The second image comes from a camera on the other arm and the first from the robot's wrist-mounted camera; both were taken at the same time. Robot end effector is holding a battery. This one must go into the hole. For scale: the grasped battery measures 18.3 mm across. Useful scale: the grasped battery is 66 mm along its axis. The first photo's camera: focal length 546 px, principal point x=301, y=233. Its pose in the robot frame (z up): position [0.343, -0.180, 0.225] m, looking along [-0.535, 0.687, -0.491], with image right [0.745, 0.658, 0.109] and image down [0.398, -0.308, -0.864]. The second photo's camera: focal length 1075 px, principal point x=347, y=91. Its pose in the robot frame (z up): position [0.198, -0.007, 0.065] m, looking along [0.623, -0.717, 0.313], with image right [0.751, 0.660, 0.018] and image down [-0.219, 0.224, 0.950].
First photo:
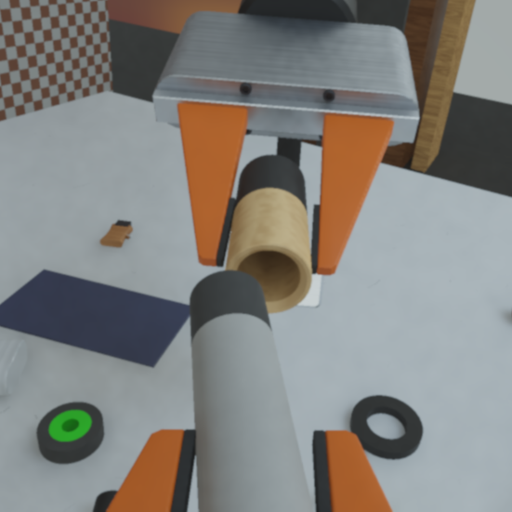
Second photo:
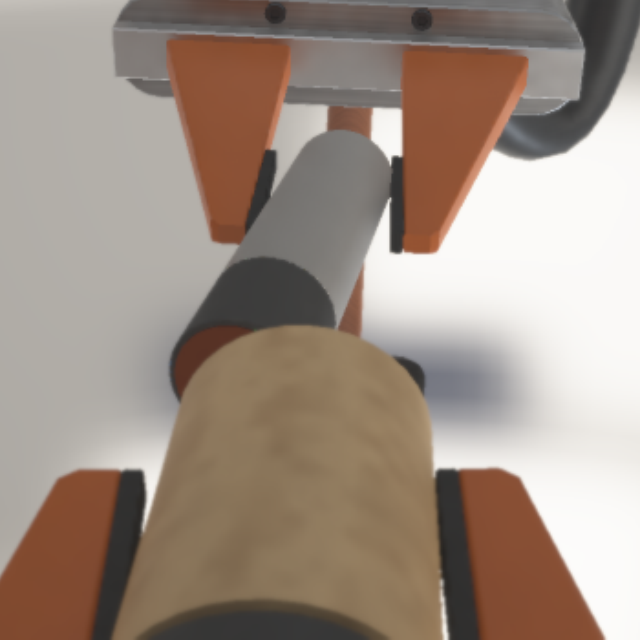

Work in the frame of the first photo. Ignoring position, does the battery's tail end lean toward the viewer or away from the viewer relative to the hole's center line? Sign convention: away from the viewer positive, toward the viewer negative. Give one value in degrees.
-1
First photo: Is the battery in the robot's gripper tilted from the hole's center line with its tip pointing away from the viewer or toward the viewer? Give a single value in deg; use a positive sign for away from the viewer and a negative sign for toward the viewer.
1
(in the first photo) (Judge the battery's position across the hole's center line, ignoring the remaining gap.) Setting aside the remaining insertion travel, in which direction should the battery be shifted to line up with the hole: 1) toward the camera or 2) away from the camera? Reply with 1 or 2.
2
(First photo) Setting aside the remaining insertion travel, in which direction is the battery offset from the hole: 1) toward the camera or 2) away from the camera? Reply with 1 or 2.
1
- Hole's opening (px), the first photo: x=268, y=280
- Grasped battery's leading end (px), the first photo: x=226, y=299
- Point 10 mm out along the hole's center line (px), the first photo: x=267, y=302
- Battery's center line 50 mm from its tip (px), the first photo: x=251, y=480
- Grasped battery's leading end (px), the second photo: x=236, y=383
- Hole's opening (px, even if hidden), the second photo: x=304, y=432
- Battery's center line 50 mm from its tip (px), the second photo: x=325, y=211
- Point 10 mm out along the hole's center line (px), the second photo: x=311, y=373
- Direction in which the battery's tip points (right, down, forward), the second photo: [-0.20, 0.33, -0.92]
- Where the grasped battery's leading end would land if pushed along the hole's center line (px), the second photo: x=208, y=513
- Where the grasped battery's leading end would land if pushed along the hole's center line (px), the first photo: x=233, y=248
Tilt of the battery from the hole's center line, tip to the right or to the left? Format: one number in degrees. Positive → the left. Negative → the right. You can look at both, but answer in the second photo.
10
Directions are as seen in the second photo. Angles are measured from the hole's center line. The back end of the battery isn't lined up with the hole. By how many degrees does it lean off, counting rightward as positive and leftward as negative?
+10°
